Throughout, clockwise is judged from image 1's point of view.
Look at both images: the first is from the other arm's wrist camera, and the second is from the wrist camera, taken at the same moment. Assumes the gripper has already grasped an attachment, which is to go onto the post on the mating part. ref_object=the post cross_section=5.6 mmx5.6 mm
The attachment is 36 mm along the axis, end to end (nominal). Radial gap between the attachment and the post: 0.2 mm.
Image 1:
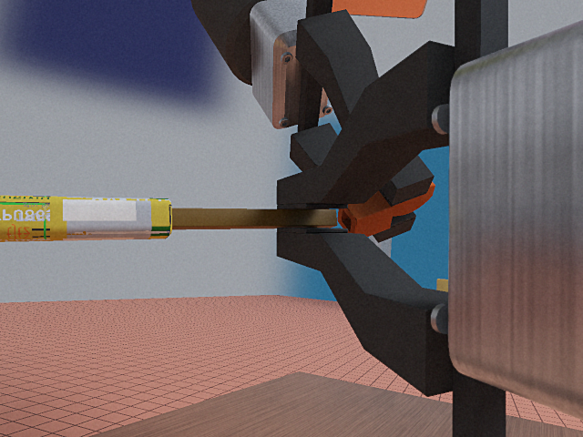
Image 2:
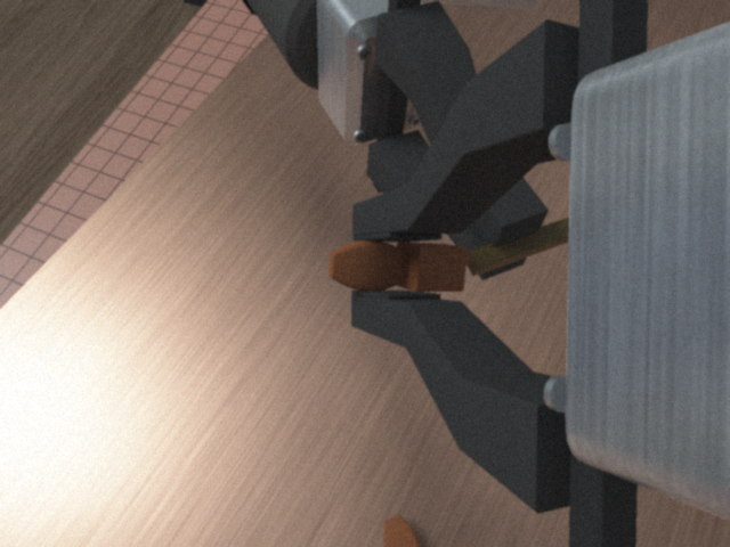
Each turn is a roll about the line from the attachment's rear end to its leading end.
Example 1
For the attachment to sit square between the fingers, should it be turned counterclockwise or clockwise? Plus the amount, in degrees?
7.4 deg clockwise
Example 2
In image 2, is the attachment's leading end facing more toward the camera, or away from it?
away
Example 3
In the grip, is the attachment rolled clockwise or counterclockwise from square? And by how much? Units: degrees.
7.4 deg counterclockwise
